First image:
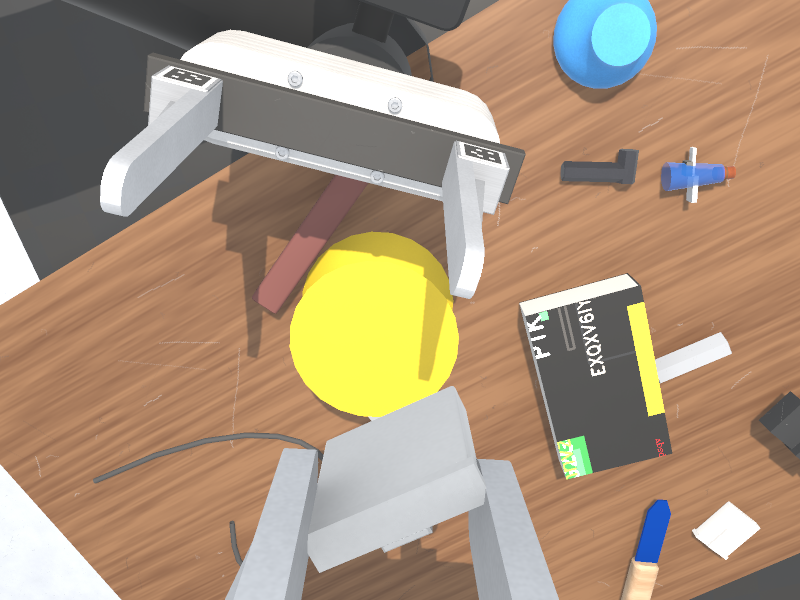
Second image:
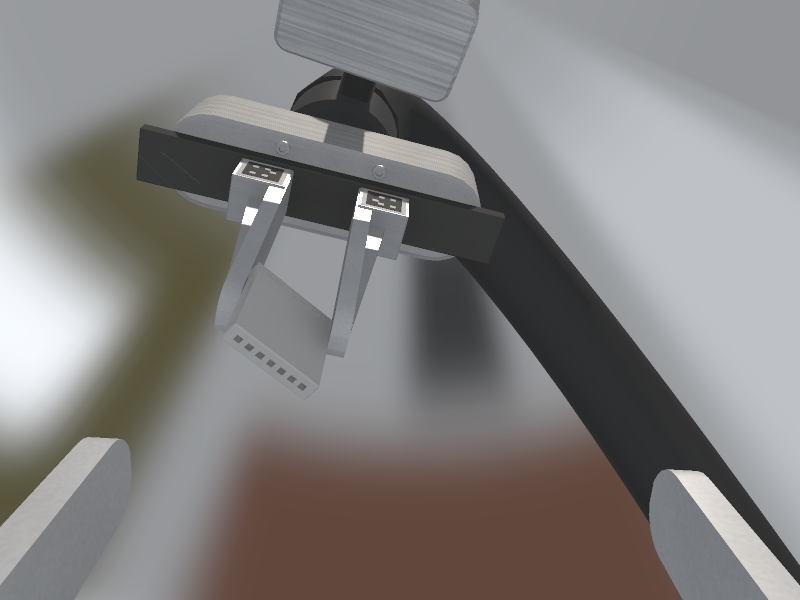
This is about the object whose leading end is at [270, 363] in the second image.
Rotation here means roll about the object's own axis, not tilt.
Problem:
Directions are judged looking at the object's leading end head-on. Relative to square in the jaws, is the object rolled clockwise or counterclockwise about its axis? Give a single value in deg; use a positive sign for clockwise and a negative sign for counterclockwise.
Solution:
30

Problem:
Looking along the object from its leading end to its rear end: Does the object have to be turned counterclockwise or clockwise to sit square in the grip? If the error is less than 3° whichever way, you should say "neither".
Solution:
Counterclockwise
